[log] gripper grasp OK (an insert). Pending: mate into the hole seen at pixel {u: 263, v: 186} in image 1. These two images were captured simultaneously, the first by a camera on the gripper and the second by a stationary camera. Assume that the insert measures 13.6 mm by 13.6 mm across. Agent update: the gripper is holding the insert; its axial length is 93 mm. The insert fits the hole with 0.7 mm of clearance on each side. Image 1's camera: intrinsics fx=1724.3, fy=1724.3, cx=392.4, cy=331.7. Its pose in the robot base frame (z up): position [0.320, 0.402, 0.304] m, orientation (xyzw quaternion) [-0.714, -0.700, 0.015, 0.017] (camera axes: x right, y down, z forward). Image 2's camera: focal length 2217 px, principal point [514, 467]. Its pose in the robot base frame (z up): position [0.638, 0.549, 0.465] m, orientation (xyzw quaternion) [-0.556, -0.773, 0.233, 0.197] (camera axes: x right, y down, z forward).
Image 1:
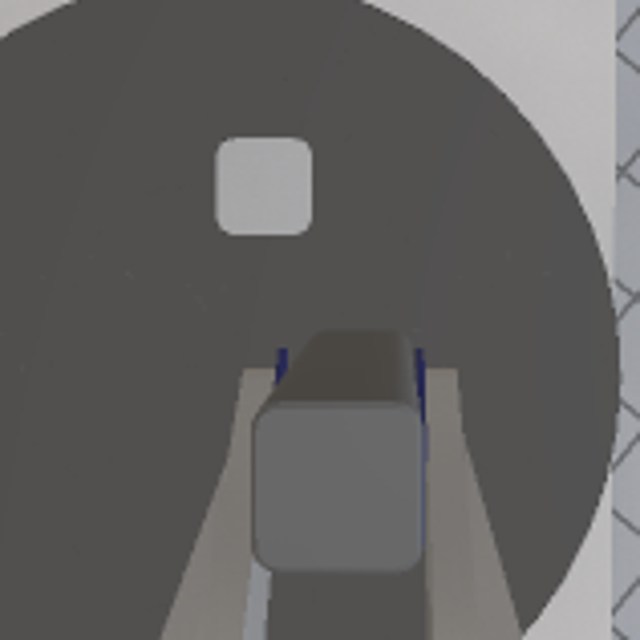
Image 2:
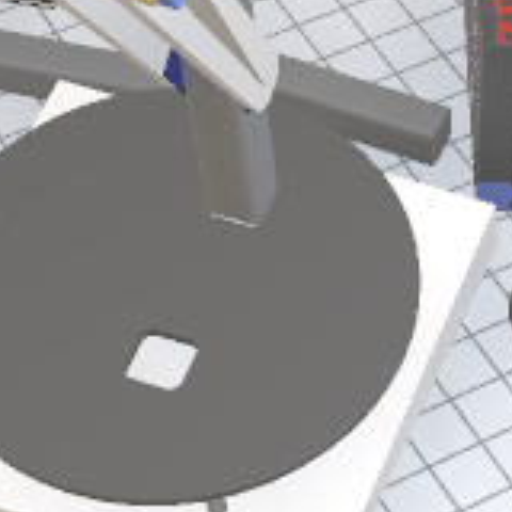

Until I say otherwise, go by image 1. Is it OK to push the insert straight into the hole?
Not yet. Shift the insert 15.6 mm to the left and 26.7 mm toward the top of the picture. Then guide it straight in.
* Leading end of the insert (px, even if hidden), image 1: [359, 381]
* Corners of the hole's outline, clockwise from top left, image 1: [214, 137], [311, 137], [311, 234], [215, 234]
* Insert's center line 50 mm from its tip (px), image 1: [350, 425]
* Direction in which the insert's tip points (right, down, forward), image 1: [0.00, -0.06, 1.00]
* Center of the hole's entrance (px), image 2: [241, 197]
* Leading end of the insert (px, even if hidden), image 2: [242, 197]
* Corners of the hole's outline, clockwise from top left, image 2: [226, 167], [280, 183], [257, 228], [203, 212]
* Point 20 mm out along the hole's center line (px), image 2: [234, 149]
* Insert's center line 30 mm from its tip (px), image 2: [229, 116]
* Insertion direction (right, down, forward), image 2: [-0.01, 0.49, 0.87]
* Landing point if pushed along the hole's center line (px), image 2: [258, 296]
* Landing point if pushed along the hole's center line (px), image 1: [363, 358]
